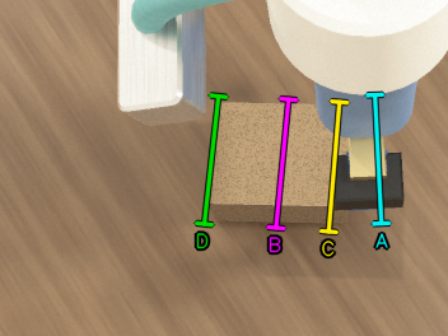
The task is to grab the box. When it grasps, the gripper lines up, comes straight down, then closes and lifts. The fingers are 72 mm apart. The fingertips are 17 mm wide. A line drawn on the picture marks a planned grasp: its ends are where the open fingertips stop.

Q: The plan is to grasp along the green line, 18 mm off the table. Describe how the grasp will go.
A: It's held firmly, and lifts cleanly.
